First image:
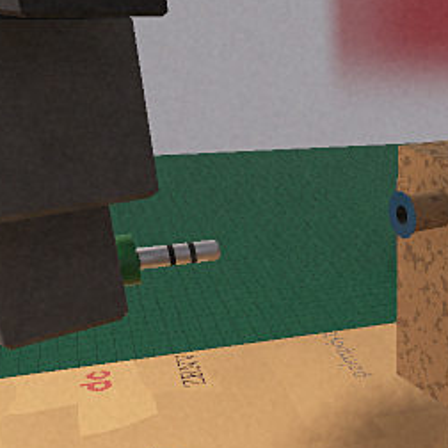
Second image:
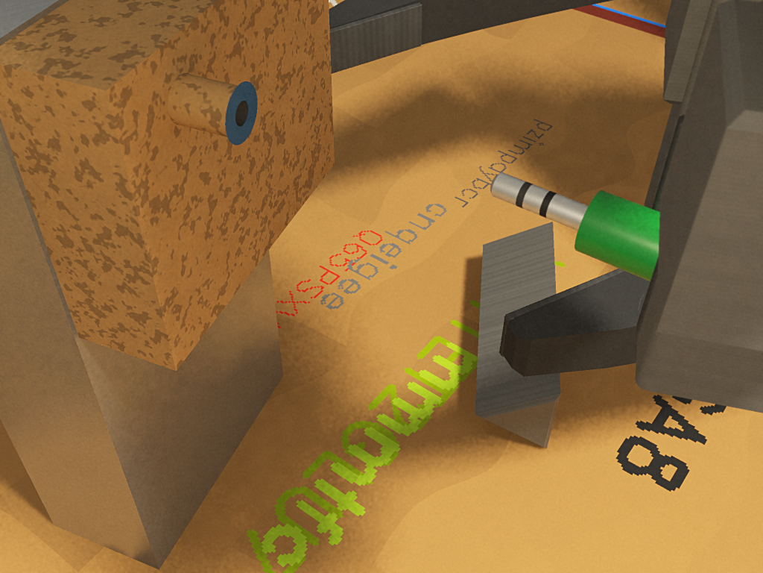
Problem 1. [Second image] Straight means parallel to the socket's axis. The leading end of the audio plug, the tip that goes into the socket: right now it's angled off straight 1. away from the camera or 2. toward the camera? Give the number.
1

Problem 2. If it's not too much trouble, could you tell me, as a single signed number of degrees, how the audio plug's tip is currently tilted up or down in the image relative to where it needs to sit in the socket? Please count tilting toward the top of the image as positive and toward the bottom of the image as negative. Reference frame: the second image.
+7°

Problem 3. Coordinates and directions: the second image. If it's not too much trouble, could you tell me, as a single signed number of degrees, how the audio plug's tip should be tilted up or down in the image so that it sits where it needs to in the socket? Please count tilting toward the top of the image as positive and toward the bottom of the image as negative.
-7°

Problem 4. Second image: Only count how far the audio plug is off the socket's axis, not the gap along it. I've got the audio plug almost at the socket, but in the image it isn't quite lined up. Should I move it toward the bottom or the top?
top

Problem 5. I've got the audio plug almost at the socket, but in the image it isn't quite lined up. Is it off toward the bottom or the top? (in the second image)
bottom

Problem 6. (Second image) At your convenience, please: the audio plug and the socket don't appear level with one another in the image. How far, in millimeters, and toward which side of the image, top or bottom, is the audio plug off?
Toward the bottom, 1.0 mm
